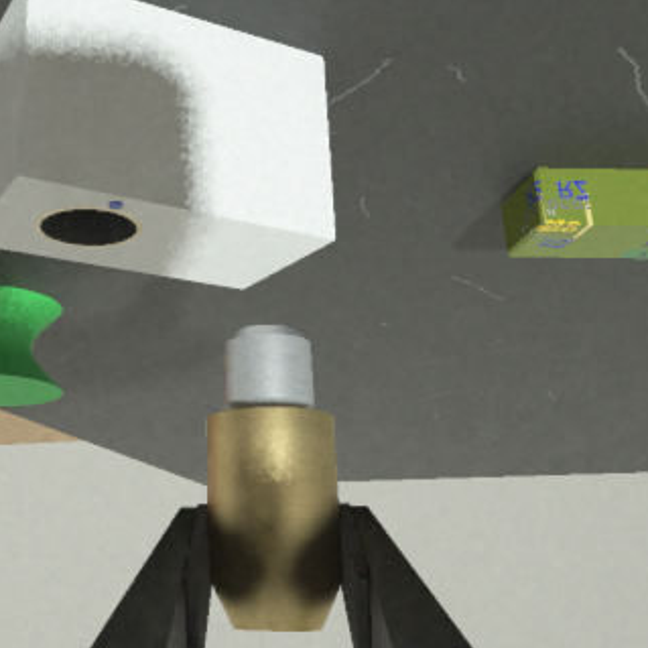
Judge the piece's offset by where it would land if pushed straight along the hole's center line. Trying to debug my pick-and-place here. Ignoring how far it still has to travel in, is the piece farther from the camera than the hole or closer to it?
Farther
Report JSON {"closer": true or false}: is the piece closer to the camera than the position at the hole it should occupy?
{"closer": false}
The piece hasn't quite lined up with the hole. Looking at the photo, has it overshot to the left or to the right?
It has overshot to the right.
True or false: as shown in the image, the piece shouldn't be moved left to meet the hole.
False
